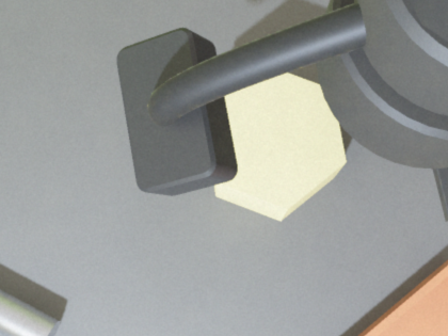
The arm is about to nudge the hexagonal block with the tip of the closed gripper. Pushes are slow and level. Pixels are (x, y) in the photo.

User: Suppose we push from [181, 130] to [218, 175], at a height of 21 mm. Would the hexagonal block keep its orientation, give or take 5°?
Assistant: No
